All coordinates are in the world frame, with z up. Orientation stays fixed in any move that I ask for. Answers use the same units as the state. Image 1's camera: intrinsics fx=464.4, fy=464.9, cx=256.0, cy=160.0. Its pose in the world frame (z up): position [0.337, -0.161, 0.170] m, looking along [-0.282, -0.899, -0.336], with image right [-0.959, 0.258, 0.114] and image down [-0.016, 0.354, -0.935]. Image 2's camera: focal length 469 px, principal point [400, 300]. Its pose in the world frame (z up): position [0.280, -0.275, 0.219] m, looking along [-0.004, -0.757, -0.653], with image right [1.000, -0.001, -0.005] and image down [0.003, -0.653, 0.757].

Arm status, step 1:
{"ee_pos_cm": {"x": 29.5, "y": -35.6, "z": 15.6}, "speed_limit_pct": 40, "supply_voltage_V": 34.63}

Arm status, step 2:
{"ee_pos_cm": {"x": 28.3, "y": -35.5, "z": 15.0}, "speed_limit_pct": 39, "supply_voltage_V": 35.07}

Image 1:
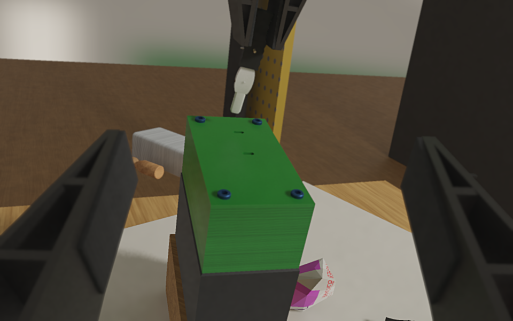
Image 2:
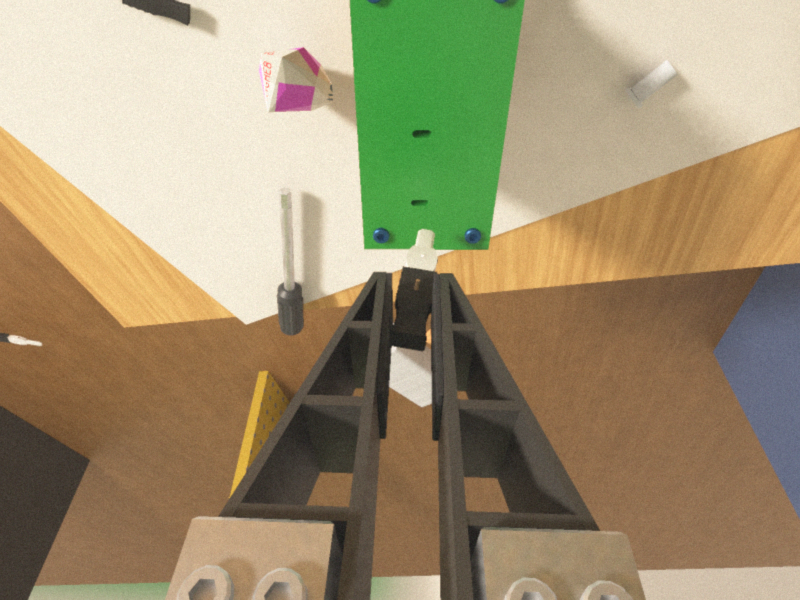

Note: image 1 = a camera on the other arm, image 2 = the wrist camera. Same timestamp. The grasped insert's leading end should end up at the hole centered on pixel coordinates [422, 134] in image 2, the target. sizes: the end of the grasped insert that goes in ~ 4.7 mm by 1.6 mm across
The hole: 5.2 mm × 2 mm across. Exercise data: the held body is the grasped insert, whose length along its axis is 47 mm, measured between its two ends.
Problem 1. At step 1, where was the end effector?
{"x": 29.5, "y": -35.6, "z": 15.6}

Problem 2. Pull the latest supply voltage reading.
35.07 V

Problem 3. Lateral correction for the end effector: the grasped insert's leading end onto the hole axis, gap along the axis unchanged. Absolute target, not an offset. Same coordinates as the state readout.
{"x": 28.1, "y": -33.0, "z": 14.6}

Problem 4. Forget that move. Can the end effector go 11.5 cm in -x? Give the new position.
{"x": 16.8, "y": -35.5, "z": 15.0}
